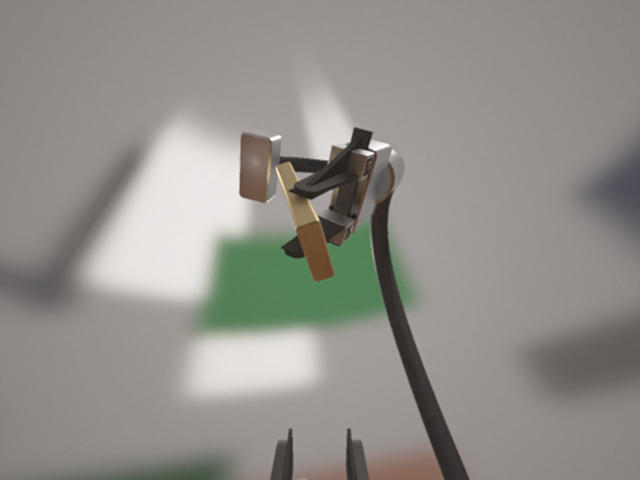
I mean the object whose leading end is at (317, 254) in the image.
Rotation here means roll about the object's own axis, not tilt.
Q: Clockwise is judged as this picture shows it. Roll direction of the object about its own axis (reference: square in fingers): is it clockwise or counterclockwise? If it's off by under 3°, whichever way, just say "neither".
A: counterclockwise

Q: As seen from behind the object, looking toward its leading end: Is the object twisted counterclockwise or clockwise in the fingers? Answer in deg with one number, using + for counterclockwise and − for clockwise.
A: -25.3
